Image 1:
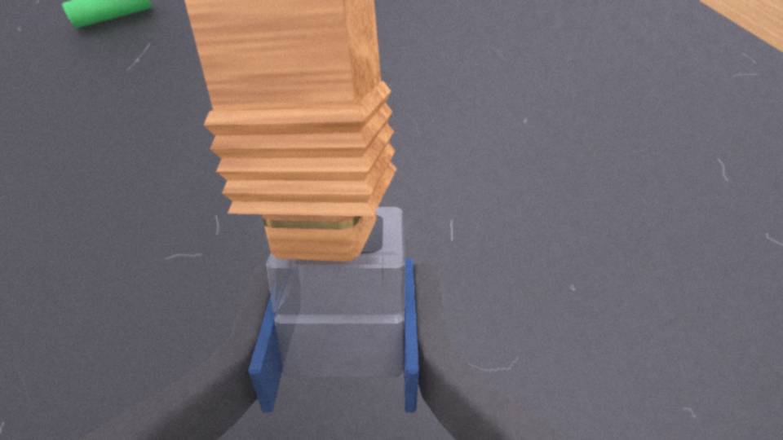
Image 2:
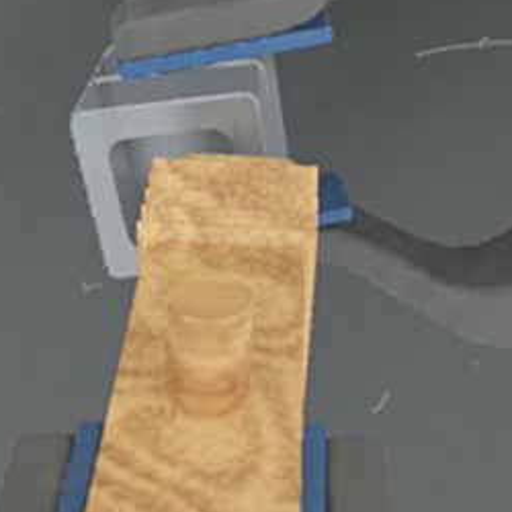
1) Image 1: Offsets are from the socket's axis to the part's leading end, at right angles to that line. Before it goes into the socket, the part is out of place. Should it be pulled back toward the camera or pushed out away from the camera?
Pushed out
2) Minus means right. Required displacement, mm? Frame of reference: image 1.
-2.4 mm
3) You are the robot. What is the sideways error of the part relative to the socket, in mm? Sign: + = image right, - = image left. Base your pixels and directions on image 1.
-2.4 mm
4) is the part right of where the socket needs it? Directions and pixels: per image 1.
no
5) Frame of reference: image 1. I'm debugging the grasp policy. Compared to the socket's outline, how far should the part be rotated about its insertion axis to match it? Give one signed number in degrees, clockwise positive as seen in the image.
-11°
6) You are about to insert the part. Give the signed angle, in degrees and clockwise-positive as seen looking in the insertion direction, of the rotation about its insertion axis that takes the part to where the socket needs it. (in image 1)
-11°
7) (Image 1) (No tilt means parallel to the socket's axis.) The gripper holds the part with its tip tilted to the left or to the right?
The tip is tilted to the right.
